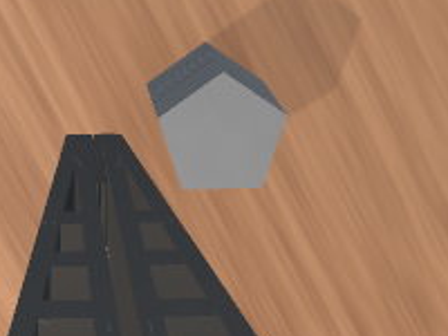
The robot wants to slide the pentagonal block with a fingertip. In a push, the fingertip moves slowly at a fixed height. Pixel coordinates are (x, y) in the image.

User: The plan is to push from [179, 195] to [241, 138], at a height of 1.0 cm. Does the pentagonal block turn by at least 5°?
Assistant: Yes
